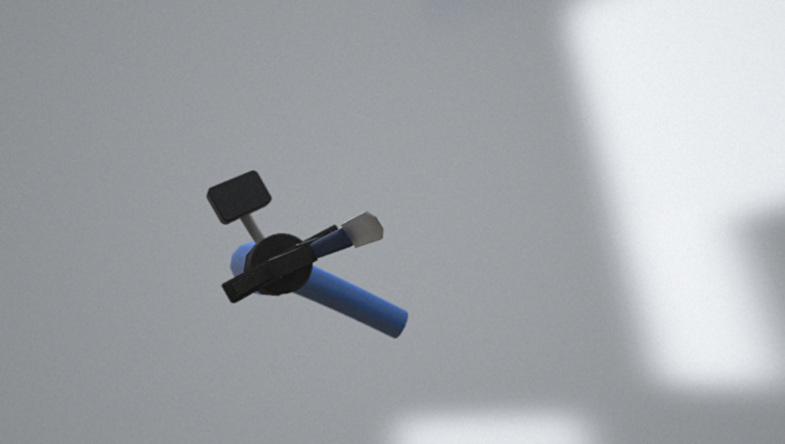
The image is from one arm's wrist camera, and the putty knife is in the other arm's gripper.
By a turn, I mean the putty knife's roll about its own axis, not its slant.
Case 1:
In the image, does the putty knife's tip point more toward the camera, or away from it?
toward

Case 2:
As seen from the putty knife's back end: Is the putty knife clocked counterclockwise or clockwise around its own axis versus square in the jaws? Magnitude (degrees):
4° clockwise

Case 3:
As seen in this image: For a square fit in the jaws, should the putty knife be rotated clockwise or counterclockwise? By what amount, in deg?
4° clockwise

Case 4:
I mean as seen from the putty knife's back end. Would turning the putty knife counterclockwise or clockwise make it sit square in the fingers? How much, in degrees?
4° counterclockwise

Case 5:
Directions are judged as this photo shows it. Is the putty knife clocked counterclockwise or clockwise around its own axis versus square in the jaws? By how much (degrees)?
4° counterclockwise
